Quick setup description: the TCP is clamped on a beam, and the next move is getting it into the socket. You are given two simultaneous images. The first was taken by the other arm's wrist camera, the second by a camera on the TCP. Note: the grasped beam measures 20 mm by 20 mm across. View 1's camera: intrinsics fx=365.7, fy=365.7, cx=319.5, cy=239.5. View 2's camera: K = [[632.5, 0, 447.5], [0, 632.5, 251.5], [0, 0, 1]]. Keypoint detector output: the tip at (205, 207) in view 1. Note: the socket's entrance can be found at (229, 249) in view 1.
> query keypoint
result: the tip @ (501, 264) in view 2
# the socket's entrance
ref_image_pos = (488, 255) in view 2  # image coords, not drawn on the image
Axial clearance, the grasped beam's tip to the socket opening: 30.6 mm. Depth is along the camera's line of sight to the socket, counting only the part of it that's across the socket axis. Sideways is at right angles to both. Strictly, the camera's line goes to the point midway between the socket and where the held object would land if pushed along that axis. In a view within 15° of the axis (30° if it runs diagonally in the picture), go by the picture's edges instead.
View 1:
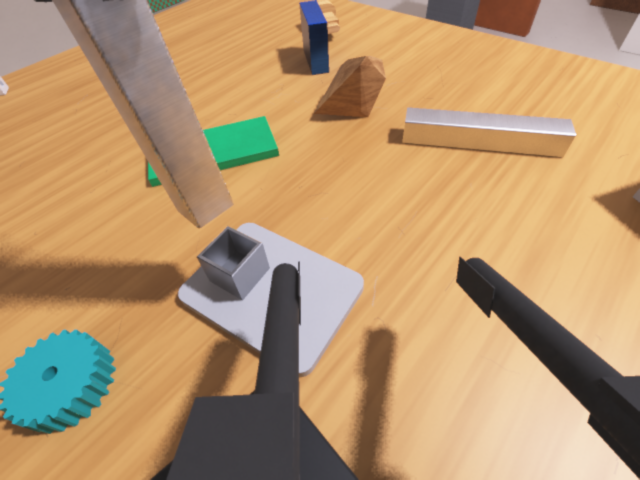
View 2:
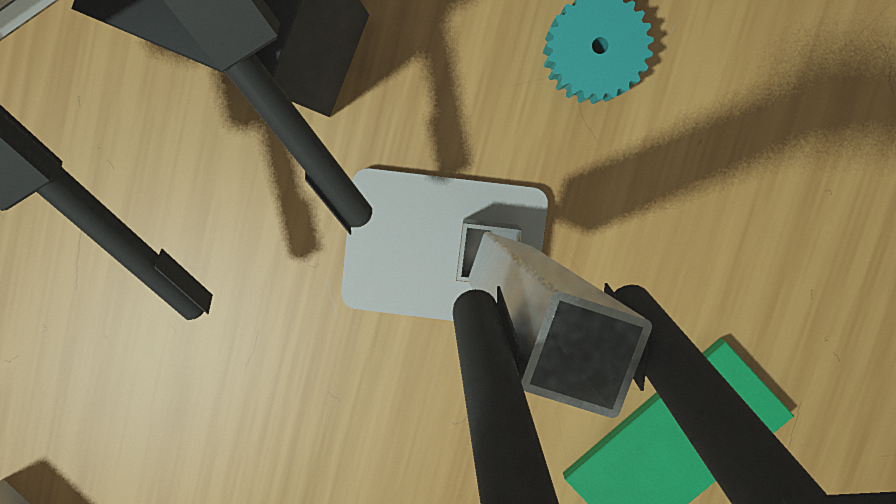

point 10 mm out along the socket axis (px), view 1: (224, 237)
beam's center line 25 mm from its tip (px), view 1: (183, 163)
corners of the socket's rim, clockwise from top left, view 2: (466, 227), (516, 233), (510, 282), (461, 276)
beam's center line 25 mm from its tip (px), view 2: (512, 276)
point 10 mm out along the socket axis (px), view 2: (489, 258)
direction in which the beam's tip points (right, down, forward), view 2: [-0.05, -0.13, 0.99]
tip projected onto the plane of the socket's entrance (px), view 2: (498, 254)
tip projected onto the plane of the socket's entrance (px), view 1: (223, 247)
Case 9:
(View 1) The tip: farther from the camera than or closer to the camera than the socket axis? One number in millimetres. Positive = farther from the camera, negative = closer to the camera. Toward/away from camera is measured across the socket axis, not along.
3.0
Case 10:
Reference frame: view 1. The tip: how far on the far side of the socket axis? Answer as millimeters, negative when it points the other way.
3.0
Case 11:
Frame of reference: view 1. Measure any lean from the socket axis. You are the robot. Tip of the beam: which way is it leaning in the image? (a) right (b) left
a
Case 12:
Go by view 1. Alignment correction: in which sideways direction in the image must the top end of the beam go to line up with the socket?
Right
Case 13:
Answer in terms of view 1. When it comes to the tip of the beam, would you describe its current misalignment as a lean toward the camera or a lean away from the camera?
Toward
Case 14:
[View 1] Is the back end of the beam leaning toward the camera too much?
No
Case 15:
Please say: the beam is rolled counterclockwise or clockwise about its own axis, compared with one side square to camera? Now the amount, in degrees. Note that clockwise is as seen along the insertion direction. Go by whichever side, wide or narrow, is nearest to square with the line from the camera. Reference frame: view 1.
16 degrees counterclockwise
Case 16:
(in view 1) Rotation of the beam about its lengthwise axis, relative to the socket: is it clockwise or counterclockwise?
clockwise
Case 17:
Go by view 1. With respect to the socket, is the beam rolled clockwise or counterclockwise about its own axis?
clockwise
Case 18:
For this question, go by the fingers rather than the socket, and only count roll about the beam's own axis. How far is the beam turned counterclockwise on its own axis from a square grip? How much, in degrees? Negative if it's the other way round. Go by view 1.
-20
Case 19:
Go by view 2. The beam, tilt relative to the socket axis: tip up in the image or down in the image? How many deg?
1 degree up
